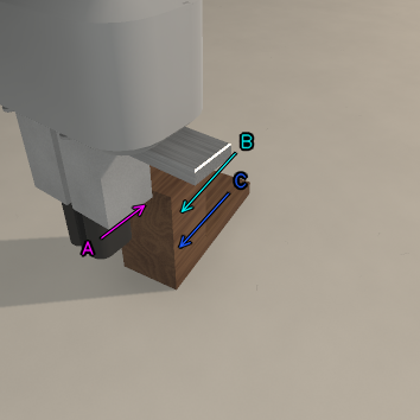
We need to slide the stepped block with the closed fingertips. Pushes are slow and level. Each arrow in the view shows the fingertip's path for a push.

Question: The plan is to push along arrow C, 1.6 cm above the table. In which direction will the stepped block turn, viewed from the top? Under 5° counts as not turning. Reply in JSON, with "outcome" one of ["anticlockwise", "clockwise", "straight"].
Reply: {"outcome": "clockwise"}
